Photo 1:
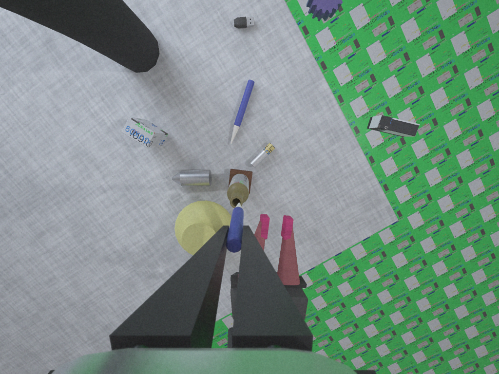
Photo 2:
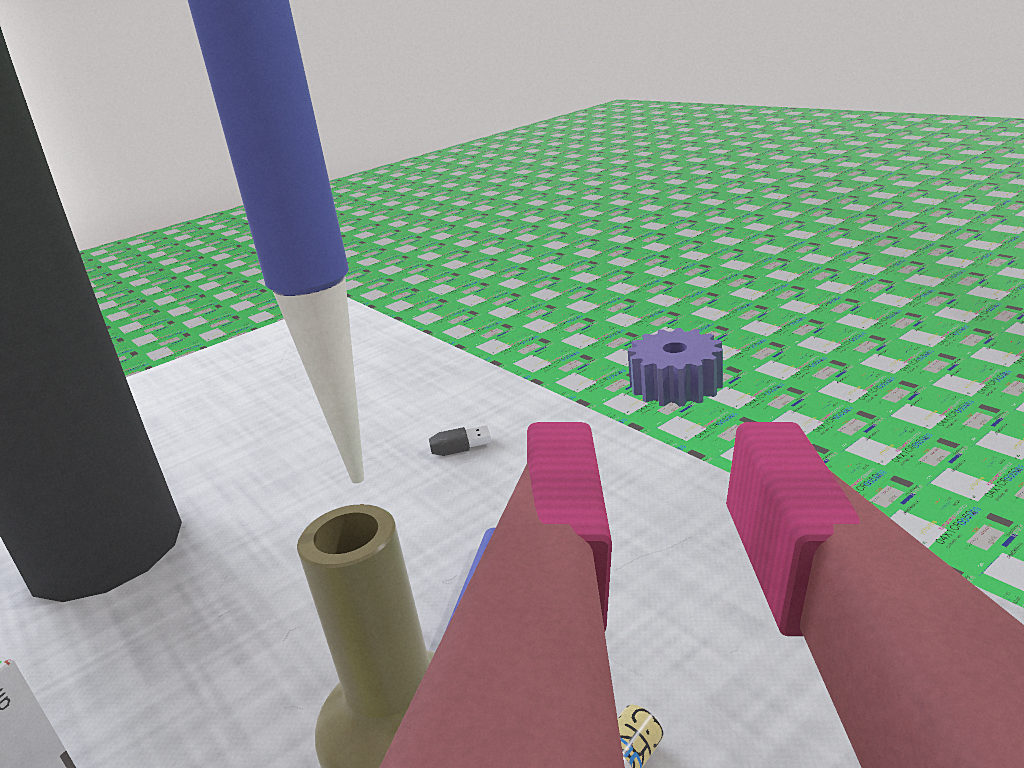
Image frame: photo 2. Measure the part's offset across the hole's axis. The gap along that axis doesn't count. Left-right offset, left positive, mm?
-4 mm
